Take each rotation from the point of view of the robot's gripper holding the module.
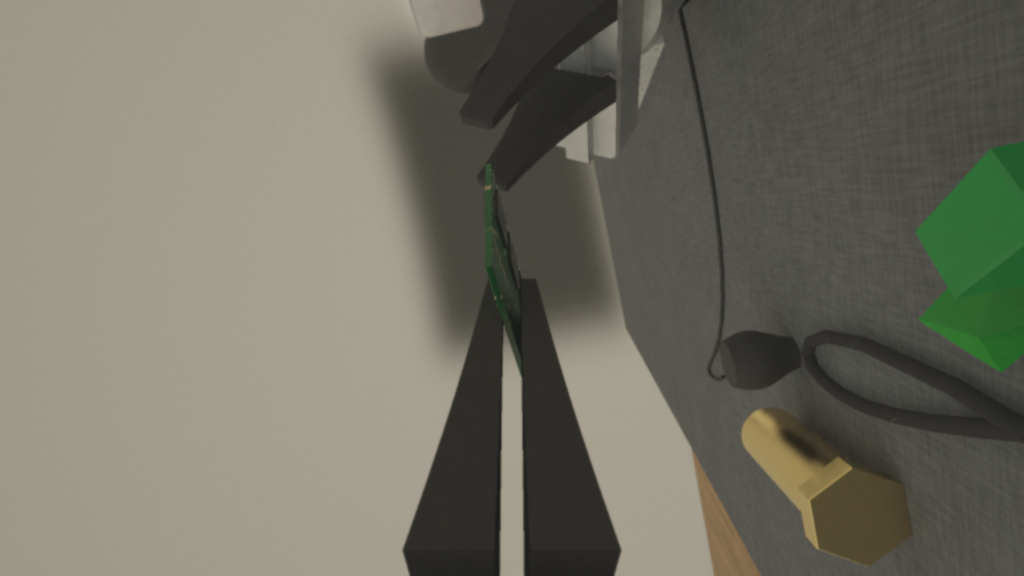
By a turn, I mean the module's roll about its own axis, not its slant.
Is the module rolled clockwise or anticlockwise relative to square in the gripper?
anticlockwise
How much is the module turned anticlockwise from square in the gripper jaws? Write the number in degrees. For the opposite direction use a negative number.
13.1
